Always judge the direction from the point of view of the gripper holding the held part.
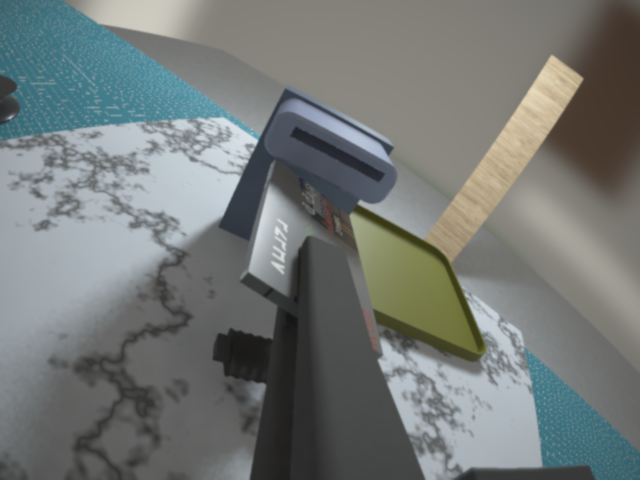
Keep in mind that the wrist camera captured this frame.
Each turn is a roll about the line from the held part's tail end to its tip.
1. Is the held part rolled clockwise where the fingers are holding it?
Yes
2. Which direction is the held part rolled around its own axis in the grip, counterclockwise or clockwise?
Clockwise
